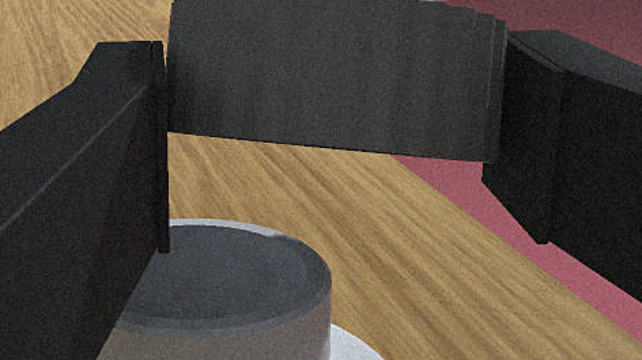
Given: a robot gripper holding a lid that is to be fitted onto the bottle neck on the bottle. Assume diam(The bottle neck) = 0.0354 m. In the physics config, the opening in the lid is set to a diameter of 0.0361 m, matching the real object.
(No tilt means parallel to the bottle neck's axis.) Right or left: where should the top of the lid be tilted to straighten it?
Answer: left
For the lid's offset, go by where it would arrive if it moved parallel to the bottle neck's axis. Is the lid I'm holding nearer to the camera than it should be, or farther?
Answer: It's farther than it should be.
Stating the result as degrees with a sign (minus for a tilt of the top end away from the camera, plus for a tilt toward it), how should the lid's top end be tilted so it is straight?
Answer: +18°
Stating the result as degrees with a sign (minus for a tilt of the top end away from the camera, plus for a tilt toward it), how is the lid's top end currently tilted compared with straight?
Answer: -18°
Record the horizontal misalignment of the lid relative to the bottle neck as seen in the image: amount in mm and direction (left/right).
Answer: 16.5 mm right
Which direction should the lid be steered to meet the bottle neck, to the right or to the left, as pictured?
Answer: It should be steered to the left.
